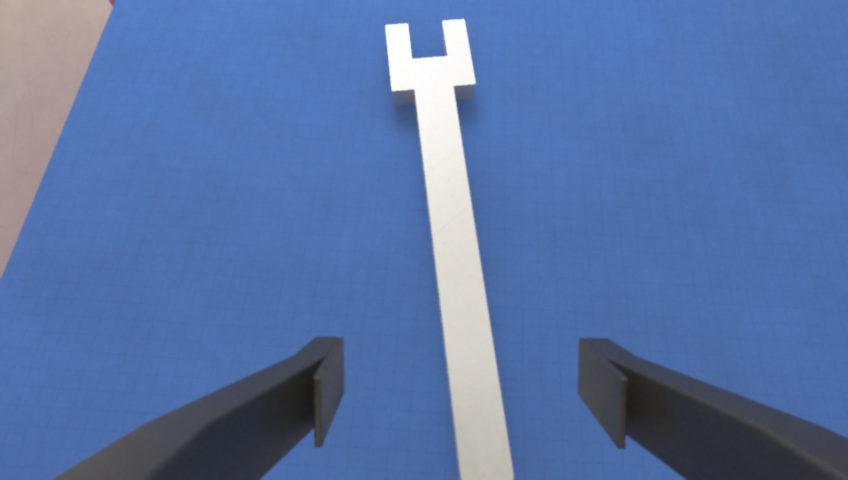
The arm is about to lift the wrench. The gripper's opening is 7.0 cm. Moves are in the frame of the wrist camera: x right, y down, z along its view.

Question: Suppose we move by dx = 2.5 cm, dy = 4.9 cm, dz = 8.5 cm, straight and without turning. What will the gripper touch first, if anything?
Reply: The table

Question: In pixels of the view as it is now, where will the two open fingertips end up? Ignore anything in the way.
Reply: [425, 429] and [579, 430]

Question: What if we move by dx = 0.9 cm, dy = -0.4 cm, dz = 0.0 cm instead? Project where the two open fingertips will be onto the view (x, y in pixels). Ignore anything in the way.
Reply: [373, 351] and [606, 352]

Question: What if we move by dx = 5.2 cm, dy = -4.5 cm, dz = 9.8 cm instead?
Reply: [481, 225] and [628, 225]

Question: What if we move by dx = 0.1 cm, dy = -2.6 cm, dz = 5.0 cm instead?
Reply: [364, 268] and [543, 269]

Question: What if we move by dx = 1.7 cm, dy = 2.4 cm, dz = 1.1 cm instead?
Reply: [402, 432] and [621, 433]

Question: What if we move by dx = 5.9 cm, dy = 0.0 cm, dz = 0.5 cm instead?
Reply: [537, 361] and [764, 362]

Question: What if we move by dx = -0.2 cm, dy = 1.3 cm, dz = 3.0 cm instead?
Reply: [351, 383] and [549, 384]

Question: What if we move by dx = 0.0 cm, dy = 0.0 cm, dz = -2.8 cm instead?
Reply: [327, 390] and [609, 392]

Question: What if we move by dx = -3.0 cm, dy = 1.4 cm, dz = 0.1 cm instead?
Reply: [246, 410] and [477, 411]
